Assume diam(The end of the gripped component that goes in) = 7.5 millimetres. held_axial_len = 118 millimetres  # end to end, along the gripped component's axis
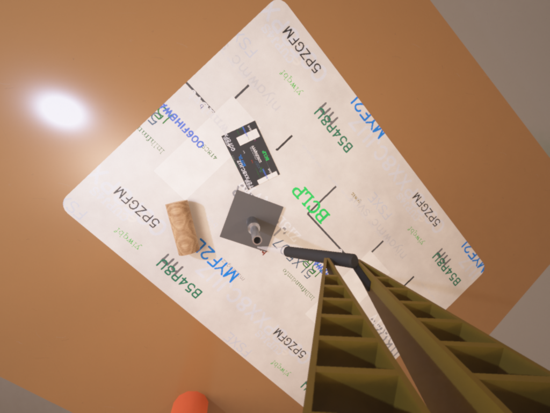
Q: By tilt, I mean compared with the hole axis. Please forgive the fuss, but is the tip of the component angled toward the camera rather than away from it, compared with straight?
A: No
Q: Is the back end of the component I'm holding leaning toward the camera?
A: Yes.
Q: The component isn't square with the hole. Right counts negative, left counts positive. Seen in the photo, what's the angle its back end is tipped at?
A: -27°
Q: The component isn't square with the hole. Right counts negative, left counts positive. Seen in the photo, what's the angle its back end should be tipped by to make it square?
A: 27°
